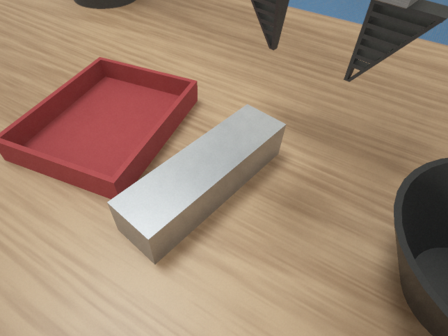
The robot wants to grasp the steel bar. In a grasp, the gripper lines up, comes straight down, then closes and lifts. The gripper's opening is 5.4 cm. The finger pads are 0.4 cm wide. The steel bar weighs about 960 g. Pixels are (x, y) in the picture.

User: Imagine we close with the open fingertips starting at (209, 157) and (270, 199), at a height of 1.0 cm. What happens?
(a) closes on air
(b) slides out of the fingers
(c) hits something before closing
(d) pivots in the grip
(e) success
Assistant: c
